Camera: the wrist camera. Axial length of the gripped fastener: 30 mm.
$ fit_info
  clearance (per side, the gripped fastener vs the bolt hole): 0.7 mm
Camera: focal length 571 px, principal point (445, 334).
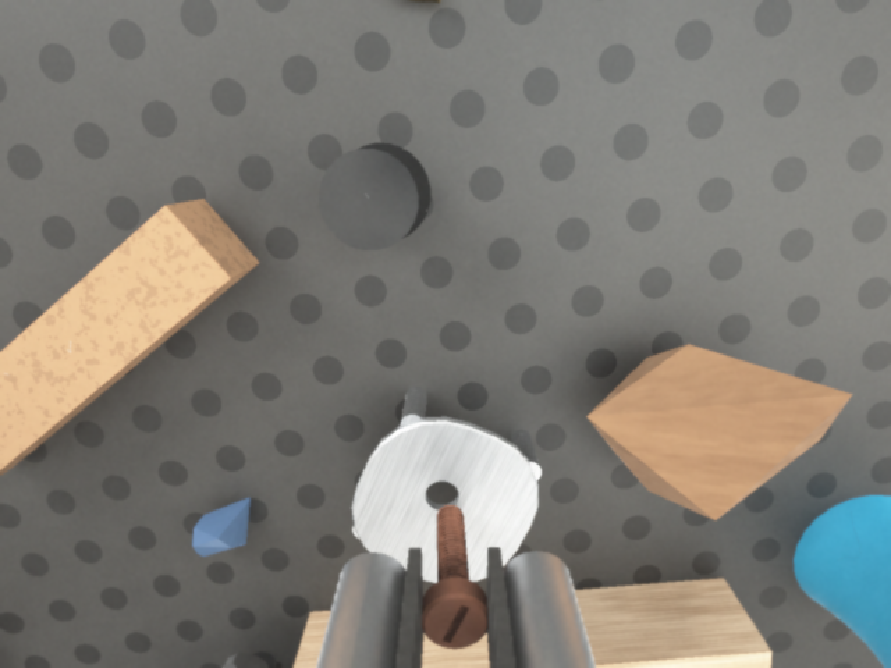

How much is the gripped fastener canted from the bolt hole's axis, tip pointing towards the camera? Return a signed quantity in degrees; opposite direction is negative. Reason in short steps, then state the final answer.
If it were straight, the gripped fastener would be seen about 35° from end-on
It's seen about 35° from end-on
Its back end leans 35 - 35 = 0°
Final answer: 0

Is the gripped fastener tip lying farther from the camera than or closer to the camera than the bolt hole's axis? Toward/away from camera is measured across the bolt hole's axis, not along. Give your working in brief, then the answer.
Tip at (450, 516), bolt hole at (442, 495)
Gap along the axis ≈ 2.0 mm
Pushed straight in, it lands at (450, 510)
Its miss has a component of 14.5 px farther from the camera
Scale that way ≈ 4.02 px/mm
Offset = 14.5 / 4.02 = 3.6 mm
Final answer: farther

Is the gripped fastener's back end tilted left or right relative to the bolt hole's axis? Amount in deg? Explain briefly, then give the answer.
Tip at (450, 516)
20 mm back along its center line: (453, 582)
If it were straight, that would be at (449, 582)
The difference has a component of 3.6 px right
At about 5.54 px/mm, that's 3.6 / 5.54 = 0.6 mm
Its back end leans asin(0.6 / 20) = 2° that way, so its tip points left
Final answer: 2° right

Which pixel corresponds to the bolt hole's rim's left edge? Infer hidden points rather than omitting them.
(424, 495)

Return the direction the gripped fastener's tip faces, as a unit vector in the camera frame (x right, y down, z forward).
[-0.02, -0.29, 0.96]

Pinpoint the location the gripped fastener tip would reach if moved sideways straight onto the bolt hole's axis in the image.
(441, 501)
